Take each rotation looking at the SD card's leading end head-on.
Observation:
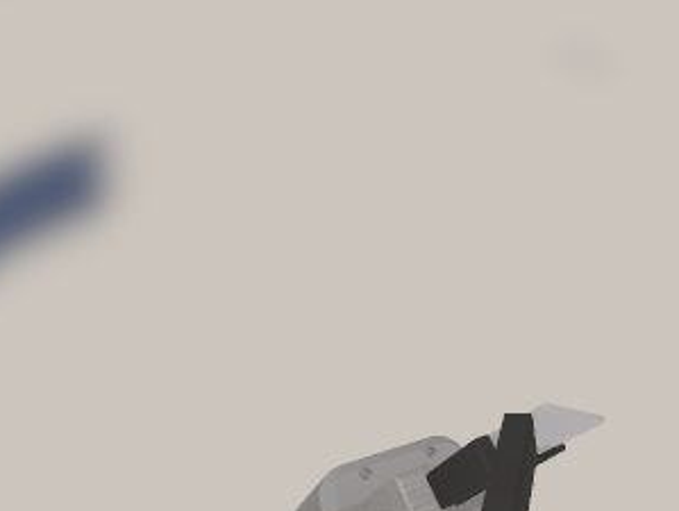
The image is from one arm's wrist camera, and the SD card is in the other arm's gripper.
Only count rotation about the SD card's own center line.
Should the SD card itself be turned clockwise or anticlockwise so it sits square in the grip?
Anticlockwise
